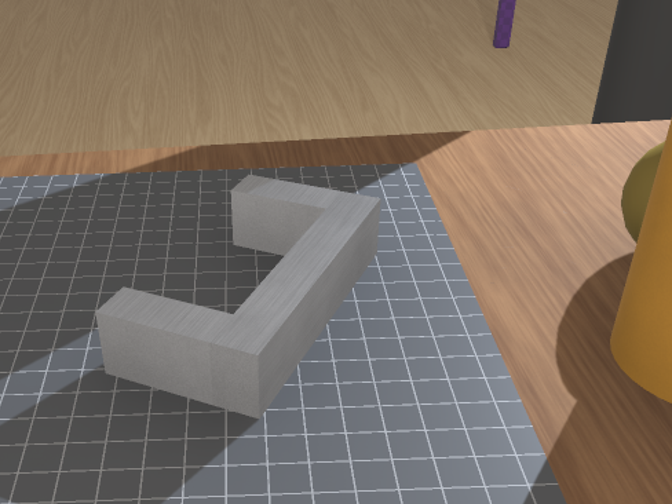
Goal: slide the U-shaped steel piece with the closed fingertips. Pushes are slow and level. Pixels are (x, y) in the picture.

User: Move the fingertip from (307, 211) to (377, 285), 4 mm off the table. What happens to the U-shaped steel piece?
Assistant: It slides, and turns clockwise by about 20° (seen from above).
